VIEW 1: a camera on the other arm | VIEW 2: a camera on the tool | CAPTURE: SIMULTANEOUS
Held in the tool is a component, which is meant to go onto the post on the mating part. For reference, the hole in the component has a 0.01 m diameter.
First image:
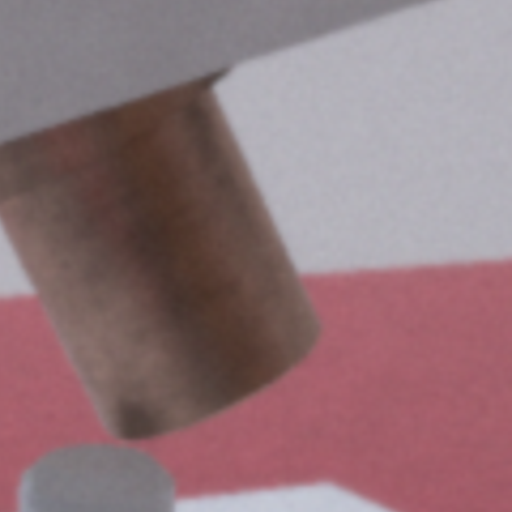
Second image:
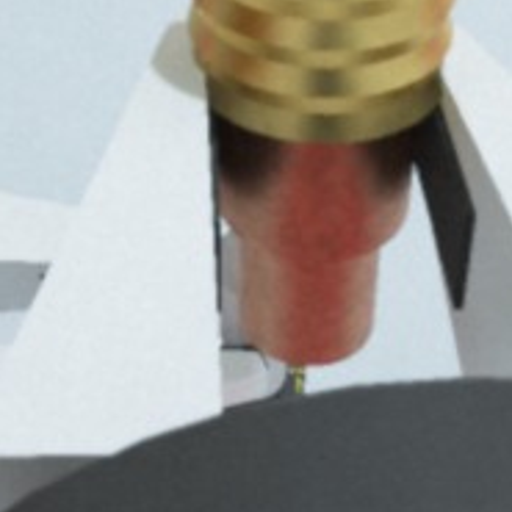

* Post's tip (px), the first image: (98, 459)
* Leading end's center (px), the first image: (213, 381)
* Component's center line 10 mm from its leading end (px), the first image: (146, 243)
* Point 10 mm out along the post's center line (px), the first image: (103, 299)
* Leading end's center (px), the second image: (305, 315)
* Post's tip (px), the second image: (255, 256)
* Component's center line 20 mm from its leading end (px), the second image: (311, 175)
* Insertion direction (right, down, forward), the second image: [0.07, 0.52, 0.85]
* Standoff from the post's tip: 3.5 mm
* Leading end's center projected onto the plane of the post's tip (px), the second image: (304, 323)
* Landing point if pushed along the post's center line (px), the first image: (210, 435)
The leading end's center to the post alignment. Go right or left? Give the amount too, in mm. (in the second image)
6.1 mm left
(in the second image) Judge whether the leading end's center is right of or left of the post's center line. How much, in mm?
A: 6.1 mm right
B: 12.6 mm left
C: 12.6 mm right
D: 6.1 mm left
A
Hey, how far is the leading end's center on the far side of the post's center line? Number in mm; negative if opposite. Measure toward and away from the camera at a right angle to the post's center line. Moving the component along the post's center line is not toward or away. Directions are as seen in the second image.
-7.3
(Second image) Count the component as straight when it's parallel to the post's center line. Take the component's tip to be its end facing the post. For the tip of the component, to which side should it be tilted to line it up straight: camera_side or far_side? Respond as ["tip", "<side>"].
["tip", "far_side"]
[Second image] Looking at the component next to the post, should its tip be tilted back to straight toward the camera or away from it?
Its tip should be tilted back away from the camera.
